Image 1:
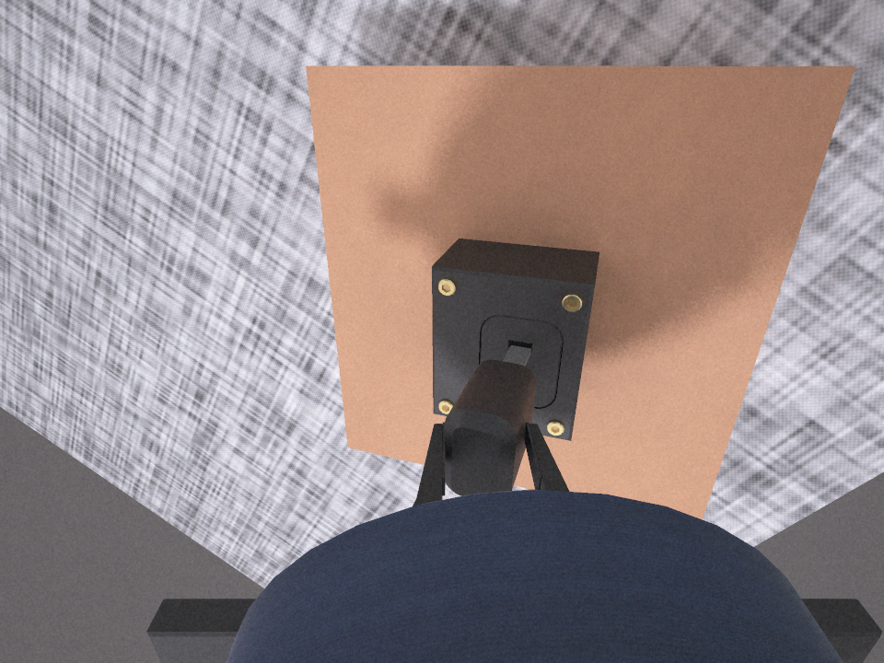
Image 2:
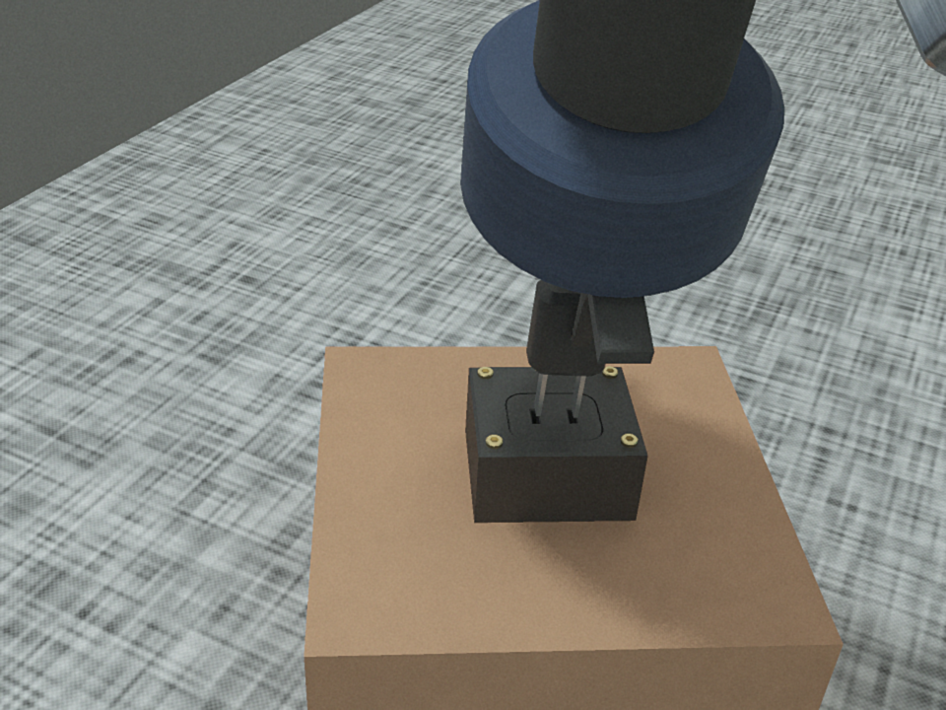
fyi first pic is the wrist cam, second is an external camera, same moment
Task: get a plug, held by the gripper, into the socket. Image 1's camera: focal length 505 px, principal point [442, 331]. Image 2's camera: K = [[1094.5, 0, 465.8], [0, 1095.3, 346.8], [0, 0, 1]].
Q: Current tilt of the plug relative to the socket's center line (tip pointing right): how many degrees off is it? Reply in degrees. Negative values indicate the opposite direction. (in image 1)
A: 2
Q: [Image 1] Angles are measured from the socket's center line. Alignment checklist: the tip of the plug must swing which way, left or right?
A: left
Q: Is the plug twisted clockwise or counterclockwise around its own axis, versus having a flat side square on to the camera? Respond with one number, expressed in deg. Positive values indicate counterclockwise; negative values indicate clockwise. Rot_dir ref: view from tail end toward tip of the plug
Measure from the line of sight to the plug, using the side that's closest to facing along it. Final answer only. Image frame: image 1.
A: 17
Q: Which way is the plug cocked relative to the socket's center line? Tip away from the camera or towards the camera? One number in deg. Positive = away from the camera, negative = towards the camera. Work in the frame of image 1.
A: 3
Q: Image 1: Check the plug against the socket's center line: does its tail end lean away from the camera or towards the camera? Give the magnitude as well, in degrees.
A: Towards, 3°
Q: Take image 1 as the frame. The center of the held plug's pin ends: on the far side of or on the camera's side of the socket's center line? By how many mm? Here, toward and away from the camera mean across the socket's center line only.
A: Camera's side, 0.5 mm
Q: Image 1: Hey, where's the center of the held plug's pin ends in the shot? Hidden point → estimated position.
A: [519, 366]
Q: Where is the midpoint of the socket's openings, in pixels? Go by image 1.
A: [518, 363]
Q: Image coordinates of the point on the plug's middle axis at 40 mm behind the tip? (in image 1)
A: [486, 440]
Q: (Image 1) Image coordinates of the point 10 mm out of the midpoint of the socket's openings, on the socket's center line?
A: [512, 380]
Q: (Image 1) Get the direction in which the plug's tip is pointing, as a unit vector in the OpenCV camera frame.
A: [0.34, -0.39, 0.86]
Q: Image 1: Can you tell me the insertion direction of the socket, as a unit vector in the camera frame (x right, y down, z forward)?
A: [0.31, -0.44, 0.84]
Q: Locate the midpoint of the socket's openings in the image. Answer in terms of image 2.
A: [553, 416]
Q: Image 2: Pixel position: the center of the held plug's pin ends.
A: [555, 411]
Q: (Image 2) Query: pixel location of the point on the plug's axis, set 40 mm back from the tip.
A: [573, 311]
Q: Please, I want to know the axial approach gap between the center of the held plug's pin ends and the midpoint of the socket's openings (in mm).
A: 2.5 mm
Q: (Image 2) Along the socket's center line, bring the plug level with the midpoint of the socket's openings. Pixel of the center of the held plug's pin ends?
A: [555, 417]
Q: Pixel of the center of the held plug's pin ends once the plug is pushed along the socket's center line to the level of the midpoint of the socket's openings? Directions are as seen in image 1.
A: [520, 362]
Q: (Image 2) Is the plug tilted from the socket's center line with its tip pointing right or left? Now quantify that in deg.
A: Left, 3°
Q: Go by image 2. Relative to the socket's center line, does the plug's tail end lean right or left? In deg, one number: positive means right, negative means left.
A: 3
